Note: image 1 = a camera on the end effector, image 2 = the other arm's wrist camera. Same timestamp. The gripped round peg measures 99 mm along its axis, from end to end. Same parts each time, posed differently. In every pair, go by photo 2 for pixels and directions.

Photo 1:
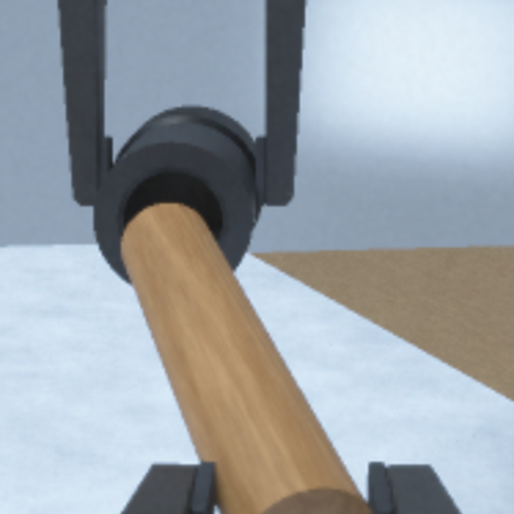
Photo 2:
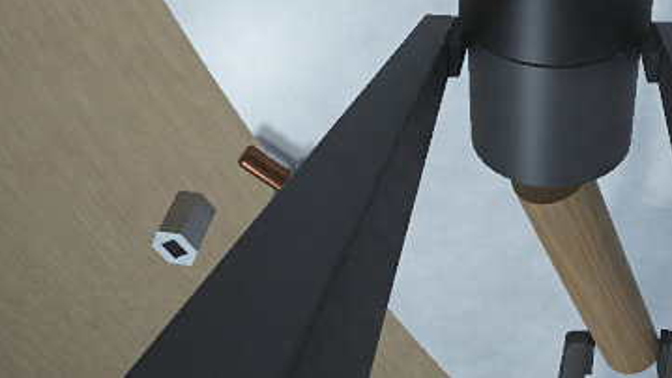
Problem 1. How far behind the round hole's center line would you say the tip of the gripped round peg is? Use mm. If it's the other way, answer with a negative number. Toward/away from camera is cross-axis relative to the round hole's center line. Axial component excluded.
2
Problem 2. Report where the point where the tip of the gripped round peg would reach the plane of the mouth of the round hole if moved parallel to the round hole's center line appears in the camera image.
(551, 127)

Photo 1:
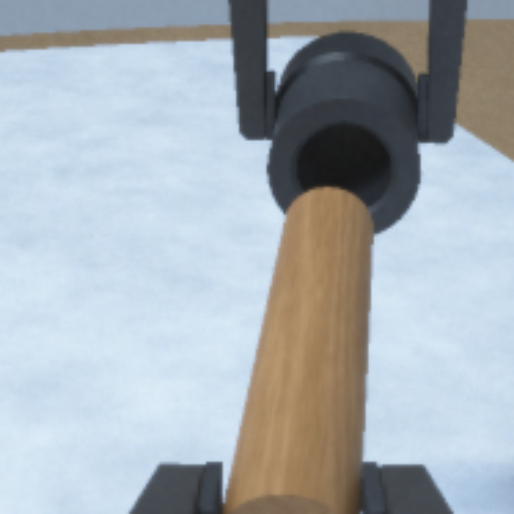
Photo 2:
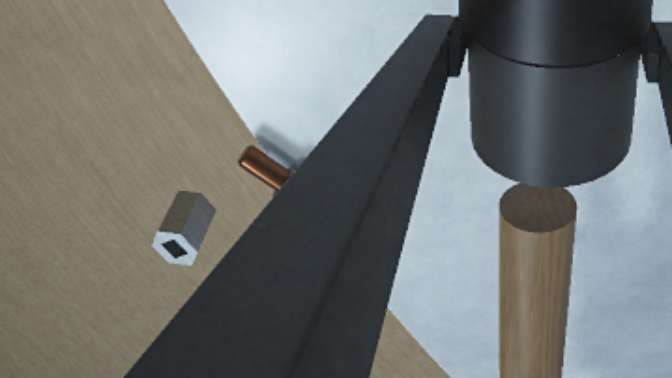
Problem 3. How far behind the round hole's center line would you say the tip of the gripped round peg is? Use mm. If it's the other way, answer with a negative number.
2
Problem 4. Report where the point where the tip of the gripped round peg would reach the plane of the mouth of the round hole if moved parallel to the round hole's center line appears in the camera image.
(539, 126)

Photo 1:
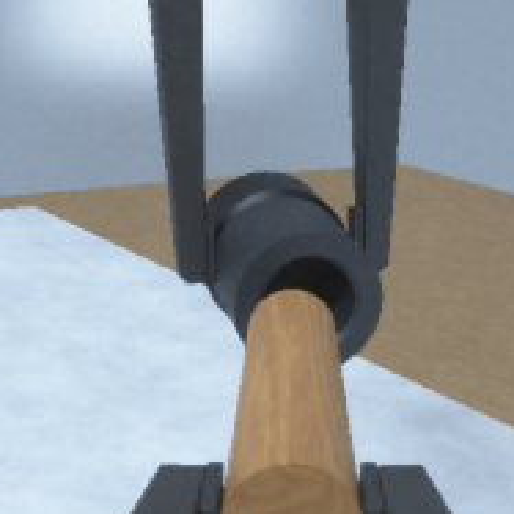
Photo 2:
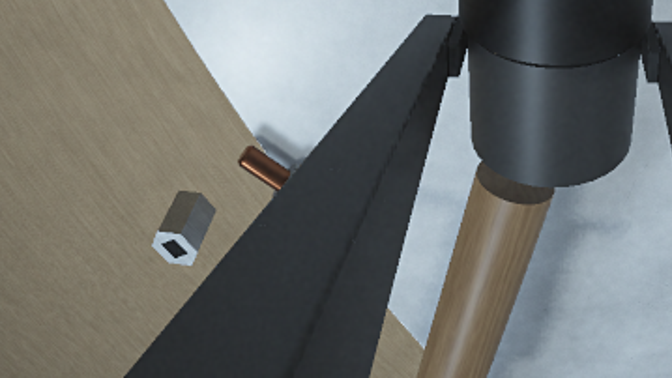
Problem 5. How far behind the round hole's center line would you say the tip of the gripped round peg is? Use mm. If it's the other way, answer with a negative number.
0
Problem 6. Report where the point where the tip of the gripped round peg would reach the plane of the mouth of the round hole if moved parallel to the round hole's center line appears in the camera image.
(515, 131)

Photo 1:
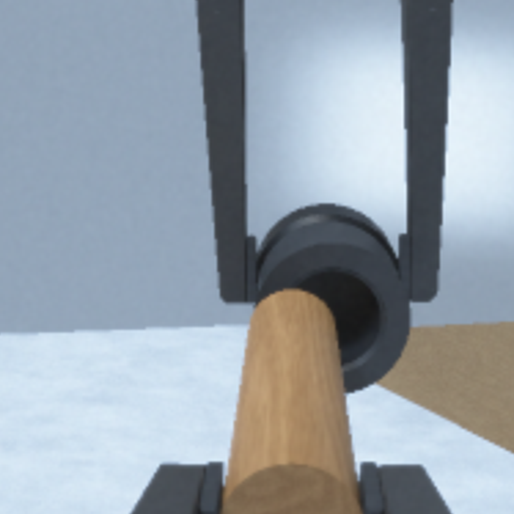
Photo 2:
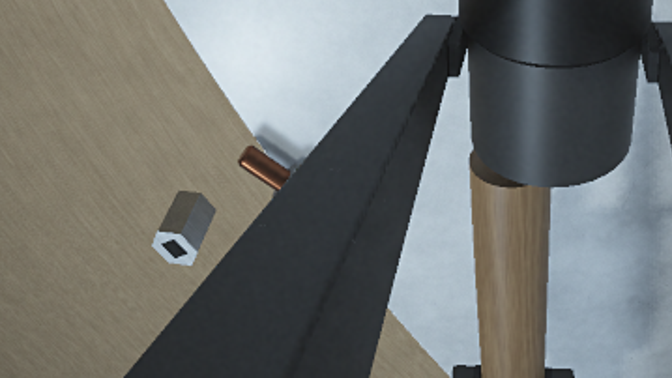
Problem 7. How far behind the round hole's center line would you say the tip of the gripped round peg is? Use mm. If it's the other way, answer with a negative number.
1
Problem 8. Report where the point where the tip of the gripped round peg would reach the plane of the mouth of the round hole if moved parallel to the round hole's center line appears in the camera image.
(510, 131)

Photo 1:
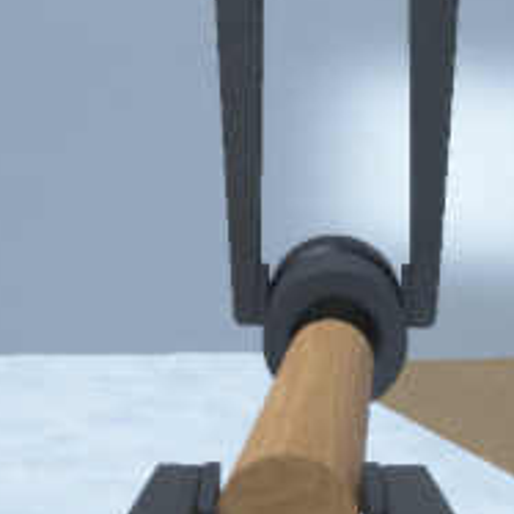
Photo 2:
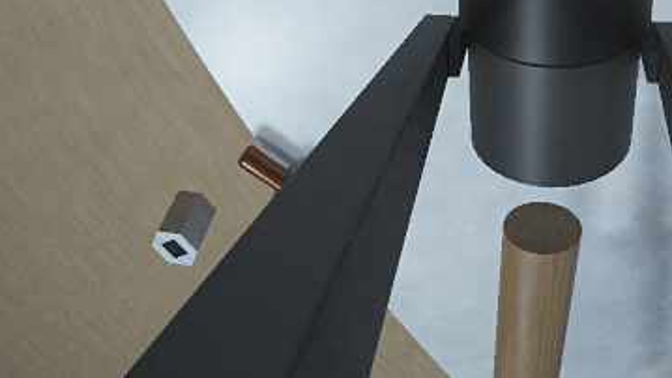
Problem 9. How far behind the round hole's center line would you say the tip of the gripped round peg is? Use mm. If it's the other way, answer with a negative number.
-2
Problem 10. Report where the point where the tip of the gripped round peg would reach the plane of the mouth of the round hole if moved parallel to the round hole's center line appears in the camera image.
(545, 139)
